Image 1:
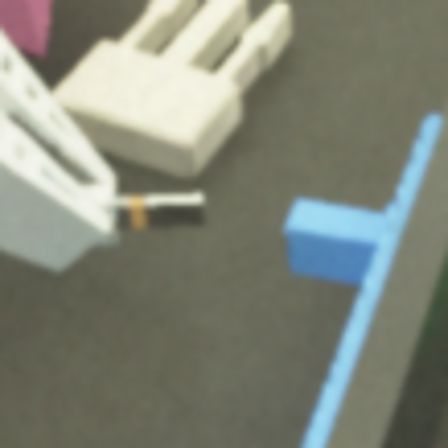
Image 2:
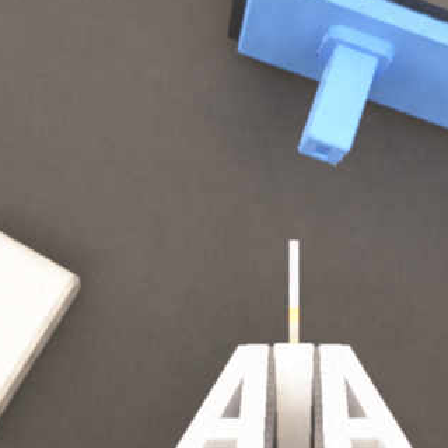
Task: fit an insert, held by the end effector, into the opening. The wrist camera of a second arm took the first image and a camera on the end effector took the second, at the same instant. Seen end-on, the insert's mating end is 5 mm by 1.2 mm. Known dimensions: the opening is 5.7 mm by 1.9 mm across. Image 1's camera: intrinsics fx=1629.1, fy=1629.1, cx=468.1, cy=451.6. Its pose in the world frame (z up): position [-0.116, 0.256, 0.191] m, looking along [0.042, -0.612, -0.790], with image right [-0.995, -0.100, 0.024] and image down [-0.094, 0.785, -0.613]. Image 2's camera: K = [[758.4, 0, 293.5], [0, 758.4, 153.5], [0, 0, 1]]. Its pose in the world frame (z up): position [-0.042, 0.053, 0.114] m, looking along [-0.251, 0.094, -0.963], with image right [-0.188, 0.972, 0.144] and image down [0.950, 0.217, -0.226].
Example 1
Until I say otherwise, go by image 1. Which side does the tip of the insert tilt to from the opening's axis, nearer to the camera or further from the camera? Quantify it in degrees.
13° further
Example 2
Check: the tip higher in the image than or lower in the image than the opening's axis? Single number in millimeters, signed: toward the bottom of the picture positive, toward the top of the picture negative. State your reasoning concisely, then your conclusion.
Tip at x=203, y=210, opening at x=293, y=235
Gap along the axis ≈ 15.1 mm
Pushed straight in, it lands at x=292, y=227
Its miss has a component of 8.7 px toward the top of the picture
Scale that way ≈ 6.2 px/mm
Offset = 8.7 / 6.2 = 1.4 mm
So: -1.4
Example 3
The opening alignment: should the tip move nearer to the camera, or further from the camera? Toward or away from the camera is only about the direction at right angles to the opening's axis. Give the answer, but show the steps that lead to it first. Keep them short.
Image 1: tip at x=203, y=210, opening at x=293, y=235
Image 2: tip at x=293, y=242, opening at x=322, y=151
Let g be the gap along the axis, d the offset away from image 1's camera, and s the offset downward in image 1
s ≈ -1.4 mm
In image 1 it looks 15.0 mm out along the axis: 0.97 g - 0.25 d = 15.0
In image 2 it looks 0.2 mm across the axis (right is positive): -0.76 d + 0.65 s = 0.2
Solving: g = 15.1 mm, d = -1.5 mm
So: further
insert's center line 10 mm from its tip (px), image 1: x=141, y=213
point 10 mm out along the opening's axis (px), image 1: x=234, y=225
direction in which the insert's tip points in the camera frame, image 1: [1.00, -0.06, 0.08]
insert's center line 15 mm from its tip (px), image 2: x=293, y=348
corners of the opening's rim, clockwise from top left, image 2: x=319, y=145, x=331, y=149, x=324, y=157, x=313, y=153
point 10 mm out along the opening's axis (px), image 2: x=302, y=212
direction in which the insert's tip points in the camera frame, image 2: [0.00, -0.97, 0.23]
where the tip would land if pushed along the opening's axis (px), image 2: x=324, y=148
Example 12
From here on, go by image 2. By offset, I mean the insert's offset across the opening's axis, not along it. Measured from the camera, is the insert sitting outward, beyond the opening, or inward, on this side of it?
Inward
